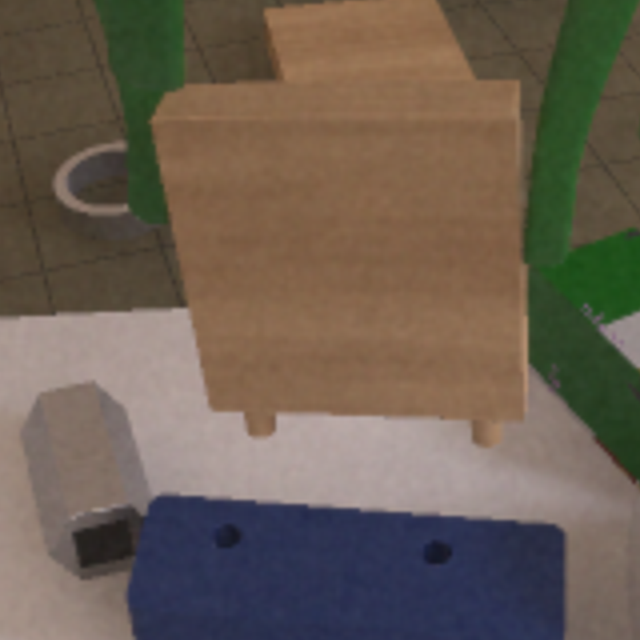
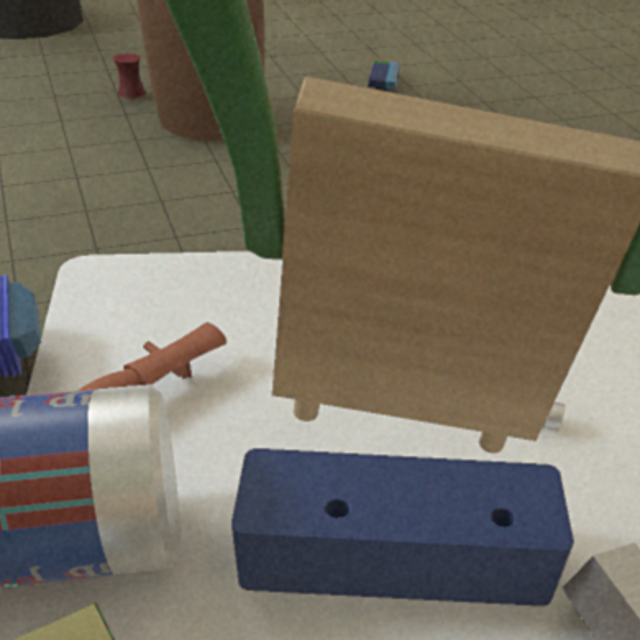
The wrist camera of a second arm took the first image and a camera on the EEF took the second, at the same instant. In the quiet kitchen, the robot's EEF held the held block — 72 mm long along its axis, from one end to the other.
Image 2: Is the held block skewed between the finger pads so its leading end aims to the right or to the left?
Left

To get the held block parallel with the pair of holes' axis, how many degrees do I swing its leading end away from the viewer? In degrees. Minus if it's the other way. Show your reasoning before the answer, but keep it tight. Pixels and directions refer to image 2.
If it were straight, the held block would be seen about 47° from end-on
It's seen about 44° from end-on
Its back end leans 47 - 44 = 3° toward the viewer, so its leading end points away from the viewer
=> -3

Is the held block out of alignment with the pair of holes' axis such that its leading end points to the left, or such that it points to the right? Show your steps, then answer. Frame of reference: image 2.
Leading end at (398, 429)
50 mm back along its center line: (448, 243)
If it were straight, that would be at (420, 230)
The difference has a component of 29.9 px to the right
At about 5.53 px/mm, that's 29.9 / 5.53 = 5.4 mm
Its back end leans asin(5.4 / 50) = 6° that way, so its leading end points to the left
=> Left

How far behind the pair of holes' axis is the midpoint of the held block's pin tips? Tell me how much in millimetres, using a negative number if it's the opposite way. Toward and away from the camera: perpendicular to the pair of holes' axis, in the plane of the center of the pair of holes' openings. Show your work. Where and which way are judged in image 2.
Image 2: leading end at (398, 429), pair of holes at (420, 512)
Image 1: leading end at (373, 434), pair of holes at (330, 543)
Let g be the gap along the axis, d the offset away from image 2's camera, and s the offset to the right in image 2
s ≈ -7.8 mm
In image 2 it looks 17.9 mm out along the axis: 0.66 g + 0.75 d + 0.02 s = 17.9
In image 1 it looks 20.3 mm out along the axis: 0.63 g - 0.75 d + 0.17 s = 20.3
Solving: g = 30.8 mm, d = -3.0 mm
=> -3.0

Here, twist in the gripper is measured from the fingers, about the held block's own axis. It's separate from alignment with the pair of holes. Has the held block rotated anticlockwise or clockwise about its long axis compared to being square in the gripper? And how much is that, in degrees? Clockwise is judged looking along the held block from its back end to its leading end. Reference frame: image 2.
1 degree anticlockwise

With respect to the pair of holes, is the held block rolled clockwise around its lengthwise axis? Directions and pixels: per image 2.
Yes

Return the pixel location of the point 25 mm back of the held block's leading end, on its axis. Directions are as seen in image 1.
(361, 329)

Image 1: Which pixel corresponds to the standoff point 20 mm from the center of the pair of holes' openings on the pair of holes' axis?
(329, 477)

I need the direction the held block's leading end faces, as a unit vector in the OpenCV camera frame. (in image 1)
[0.13, 0.73, 0.68]

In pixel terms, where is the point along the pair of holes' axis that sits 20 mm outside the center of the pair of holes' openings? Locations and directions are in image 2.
(428, 458)

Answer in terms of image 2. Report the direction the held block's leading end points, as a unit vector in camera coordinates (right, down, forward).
[-0.15, 0.63, 0.76]

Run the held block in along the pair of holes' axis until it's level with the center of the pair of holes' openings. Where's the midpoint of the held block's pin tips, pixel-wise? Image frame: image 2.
(389, 517)

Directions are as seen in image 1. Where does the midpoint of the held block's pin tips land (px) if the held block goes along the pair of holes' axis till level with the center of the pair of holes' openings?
(370, 539)

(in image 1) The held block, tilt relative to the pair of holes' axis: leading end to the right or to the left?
Right
